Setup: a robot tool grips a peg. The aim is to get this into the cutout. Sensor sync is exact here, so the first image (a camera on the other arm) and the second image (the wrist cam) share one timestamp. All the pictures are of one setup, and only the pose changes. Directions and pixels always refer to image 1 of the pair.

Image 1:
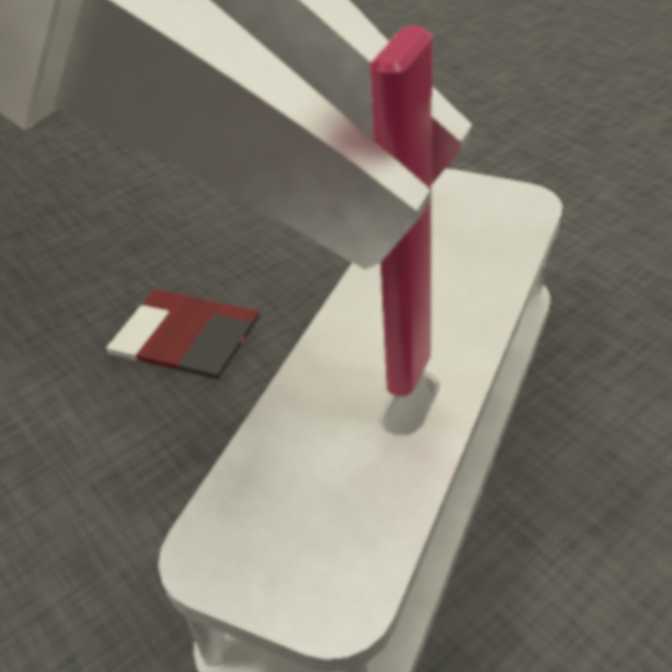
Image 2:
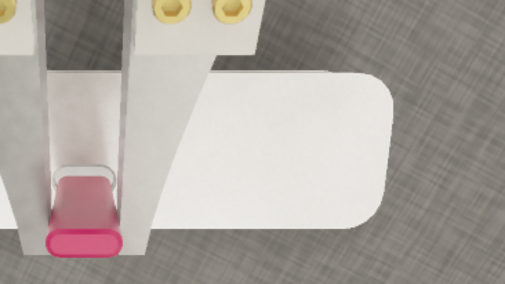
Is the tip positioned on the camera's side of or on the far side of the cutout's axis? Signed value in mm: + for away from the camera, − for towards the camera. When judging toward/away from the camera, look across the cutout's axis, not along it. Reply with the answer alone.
0
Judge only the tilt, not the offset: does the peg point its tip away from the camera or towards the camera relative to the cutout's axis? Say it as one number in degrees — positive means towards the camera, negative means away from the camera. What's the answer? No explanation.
0
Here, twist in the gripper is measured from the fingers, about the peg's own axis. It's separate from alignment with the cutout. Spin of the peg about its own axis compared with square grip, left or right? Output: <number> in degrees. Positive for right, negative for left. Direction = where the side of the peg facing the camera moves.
0
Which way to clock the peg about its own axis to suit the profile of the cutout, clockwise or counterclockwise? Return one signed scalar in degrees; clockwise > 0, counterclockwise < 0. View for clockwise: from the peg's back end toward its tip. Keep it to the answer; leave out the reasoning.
0
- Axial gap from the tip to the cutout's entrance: 8 mm

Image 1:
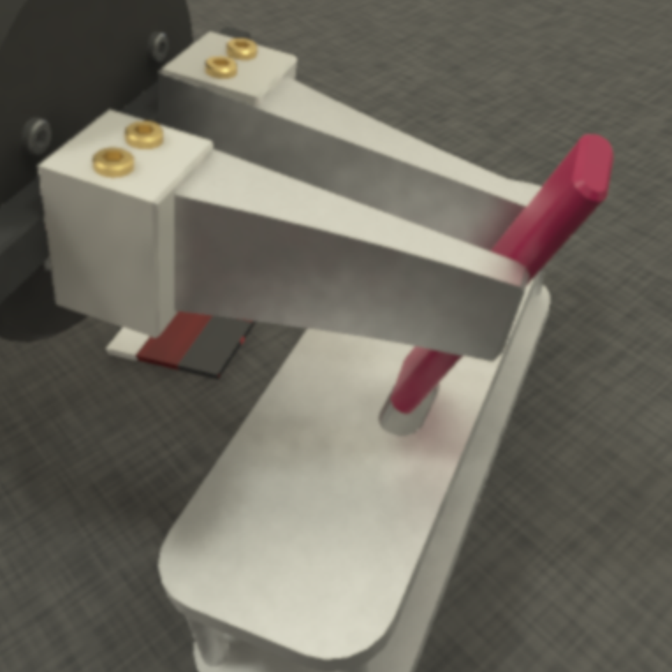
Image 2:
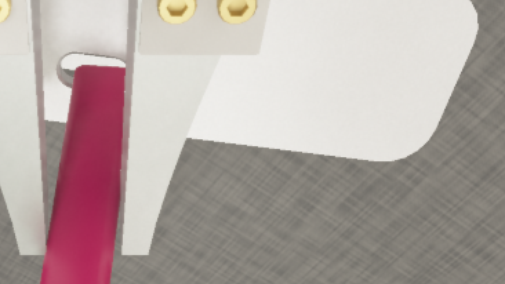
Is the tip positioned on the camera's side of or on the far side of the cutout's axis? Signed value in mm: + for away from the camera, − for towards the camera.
3
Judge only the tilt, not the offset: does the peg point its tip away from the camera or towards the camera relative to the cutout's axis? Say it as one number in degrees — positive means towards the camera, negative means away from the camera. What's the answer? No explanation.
-12
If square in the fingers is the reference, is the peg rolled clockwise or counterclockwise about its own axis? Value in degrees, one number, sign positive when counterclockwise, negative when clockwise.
3
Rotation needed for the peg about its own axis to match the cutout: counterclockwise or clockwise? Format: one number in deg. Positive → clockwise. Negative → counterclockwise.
7
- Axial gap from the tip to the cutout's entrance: 1 mm

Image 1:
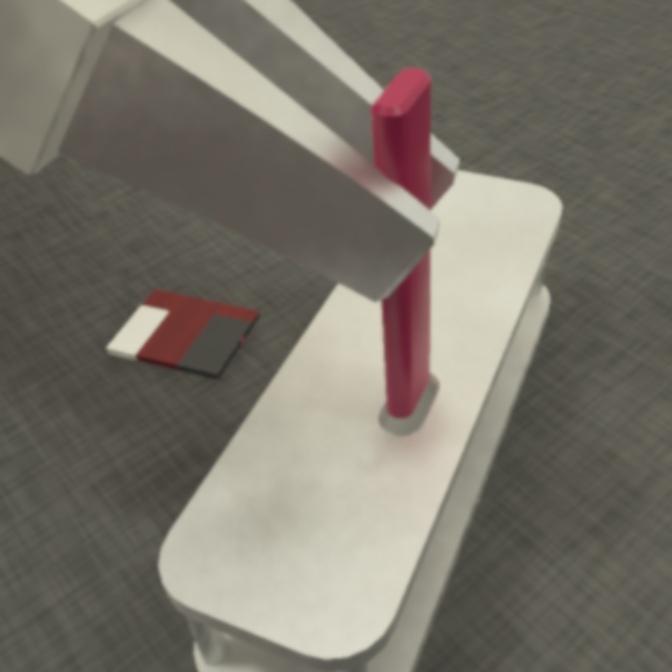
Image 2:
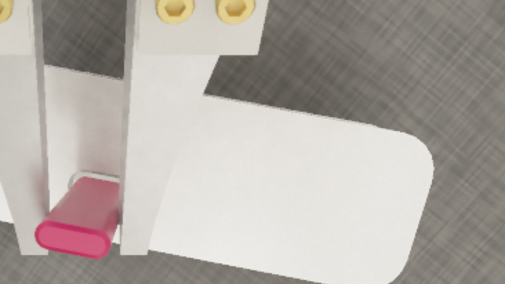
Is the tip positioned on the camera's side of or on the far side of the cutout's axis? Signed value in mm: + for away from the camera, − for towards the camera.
0
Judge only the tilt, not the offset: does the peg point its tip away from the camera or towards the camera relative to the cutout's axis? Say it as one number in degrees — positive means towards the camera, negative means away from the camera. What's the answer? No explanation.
0
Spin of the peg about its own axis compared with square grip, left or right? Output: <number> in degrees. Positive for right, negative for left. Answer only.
-10
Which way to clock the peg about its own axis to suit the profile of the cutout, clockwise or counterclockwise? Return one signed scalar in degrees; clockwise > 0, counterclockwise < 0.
0
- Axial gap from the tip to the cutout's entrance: 1 mm
